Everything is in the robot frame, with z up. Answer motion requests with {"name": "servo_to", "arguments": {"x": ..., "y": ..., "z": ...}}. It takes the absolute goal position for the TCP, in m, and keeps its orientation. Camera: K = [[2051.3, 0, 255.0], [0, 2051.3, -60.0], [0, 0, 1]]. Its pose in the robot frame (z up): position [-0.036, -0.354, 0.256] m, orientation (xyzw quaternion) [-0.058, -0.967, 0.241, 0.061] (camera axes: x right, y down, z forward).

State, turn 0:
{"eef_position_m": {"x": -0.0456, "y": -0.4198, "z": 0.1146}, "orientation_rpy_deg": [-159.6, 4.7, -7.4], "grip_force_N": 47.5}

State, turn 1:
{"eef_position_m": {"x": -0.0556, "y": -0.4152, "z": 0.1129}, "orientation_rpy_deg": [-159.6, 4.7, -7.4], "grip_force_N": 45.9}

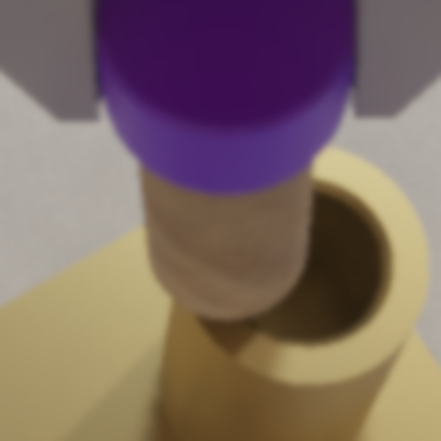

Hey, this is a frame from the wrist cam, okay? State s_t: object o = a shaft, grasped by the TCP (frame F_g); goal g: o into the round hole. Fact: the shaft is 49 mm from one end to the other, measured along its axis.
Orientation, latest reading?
[-159.6, 4.7, -7.4]
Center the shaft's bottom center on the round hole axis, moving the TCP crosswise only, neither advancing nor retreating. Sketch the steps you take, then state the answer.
Now at {"x": -0.0556, "y": -0.4152, "z": 0.1129}
Move by {"x": -0.0077, "y": 0.0012, "z": 0.0000}
x: -0.0556 - 0.0077 = -0.0633
y: -0.4152 + 0.0012 = -0.4140
z: 0.1129 + 0.0000 = 0.1129
Answer: {"name": "servo_to", "arguments": {"x": -0.0633, "y": -0.4140, "z": 0.1129}}
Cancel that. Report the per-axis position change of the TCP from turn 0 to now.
{"x": -0.0100, "y": 0.0046, "z": -0.0017}
